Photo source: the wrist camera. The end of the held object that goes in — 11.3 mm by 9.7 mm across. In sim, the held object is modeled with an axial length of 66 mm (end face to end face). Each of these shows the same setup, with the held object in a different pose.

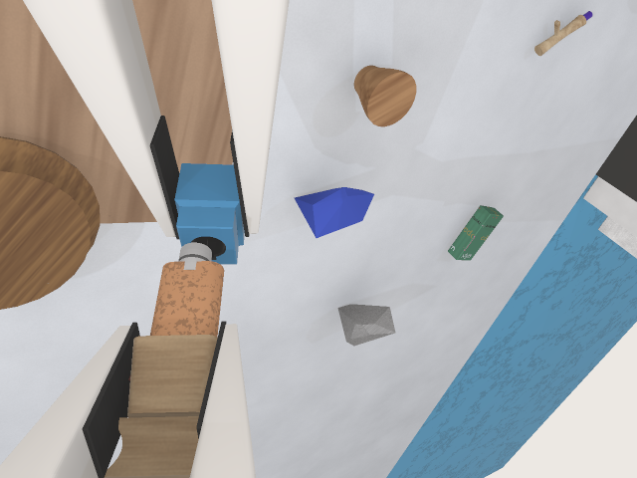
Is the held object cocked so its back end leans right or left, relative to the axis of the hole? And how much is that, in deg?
0°
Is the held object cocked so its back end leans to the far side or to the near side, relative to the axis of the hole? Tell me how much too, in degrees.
0°
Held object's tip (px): [196, 251]

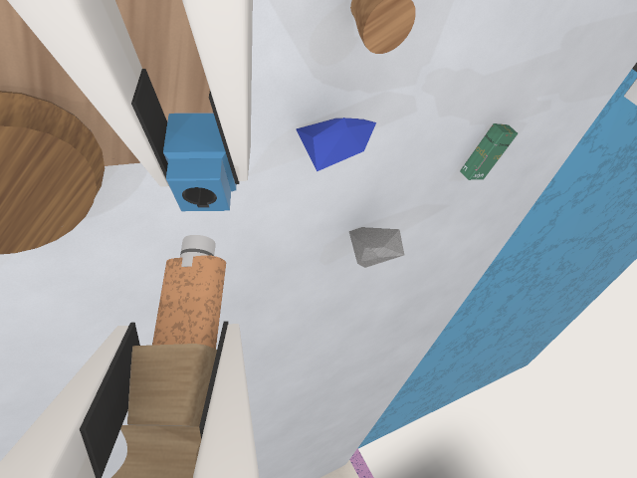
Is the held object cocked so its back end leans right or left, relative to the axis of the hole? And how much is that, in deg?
2° left
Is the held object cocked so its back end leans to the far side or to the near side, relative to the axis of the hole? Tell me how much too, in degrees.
3° to the far side
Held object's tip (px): [199, 241]

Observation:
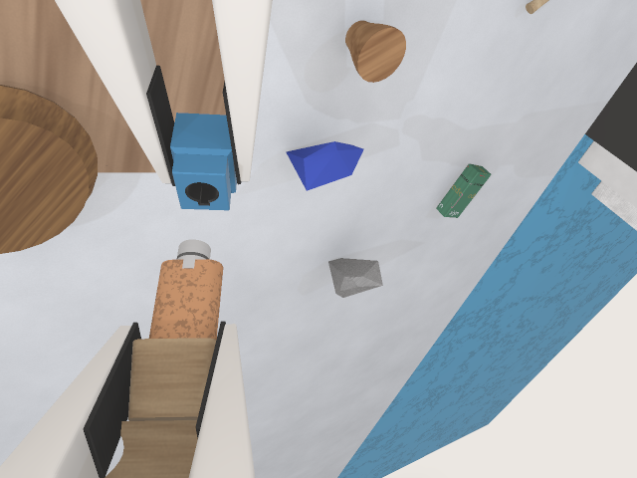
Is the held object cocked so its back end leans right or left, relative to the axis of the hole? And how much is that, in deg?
0°
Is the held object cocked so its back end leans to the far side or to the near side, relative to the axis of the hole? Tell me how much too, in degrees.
0°
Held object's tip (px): [195, 247]
